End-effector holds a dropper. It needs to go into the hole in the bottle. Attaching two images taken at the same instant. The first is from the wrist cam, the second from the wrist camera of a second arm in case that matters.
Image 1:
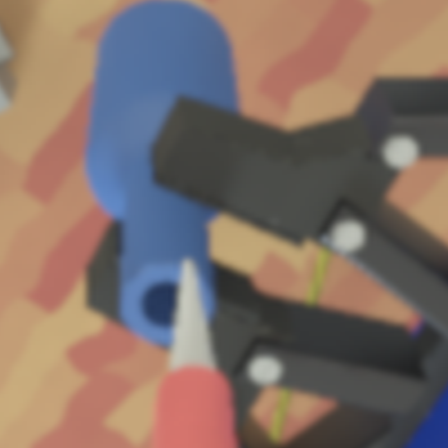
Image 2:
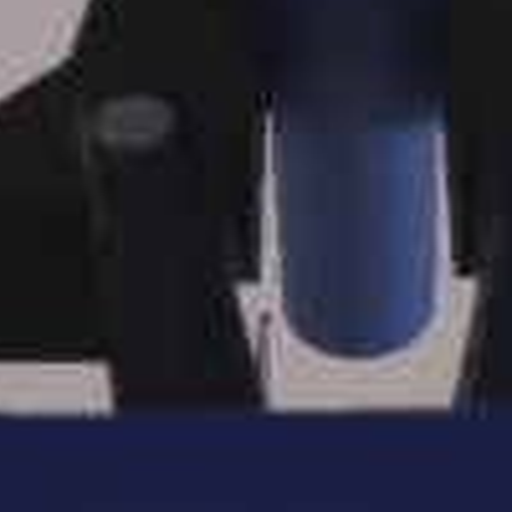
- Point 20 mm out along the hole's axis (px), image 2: (362, 453)

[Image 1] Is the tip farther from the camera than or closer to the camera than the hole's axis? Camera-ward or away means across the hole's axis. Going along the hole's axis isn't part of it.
Closer

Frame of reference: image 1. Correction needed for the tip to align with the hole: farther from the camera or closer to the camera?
Farther
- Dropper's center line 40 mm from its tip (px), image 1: (193, 399)
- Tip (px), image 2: (265, 317)

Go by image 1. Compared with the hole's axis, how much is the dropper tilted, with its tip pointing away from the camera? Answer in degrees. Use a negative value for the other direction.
5
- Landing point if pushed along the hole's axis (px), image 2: (264, 300)
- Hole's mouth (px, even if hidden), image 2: (358, 304)
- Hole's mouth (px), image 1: (167, 304)

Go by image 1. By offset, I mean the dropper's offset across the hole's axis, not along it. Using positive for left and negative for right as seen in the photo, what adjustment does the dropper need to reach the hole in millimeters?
+3.0 mm
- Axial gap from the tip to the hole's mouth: 2.1 mm
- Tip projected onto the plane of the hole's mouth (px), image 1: (188, 256)
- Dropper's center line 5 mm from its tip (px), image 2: (264, 354)
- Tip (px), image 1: (188, 263)
